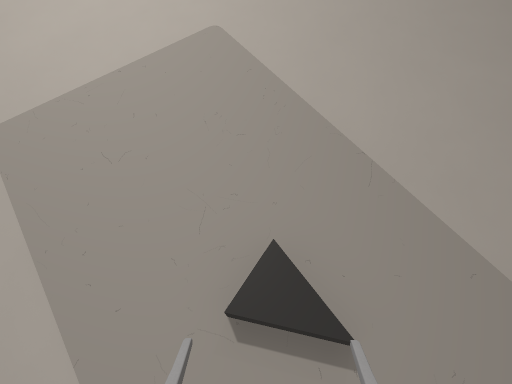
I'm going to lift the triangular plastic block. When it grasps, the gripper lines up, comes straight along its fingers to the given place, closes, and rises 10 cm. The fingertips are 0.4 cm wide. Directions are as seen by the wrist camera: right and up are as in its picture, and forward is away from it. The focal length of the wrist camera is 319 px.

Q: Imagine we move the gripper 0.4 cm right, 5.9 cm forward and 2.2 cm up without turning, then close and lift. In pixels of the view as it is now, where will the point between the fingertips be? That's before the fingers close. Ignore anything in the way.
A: (273, 260)

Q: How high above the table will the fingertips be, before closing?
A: 0.9 cm

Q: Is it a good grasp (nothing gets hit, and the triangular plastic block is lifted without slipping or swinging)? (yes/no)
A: no
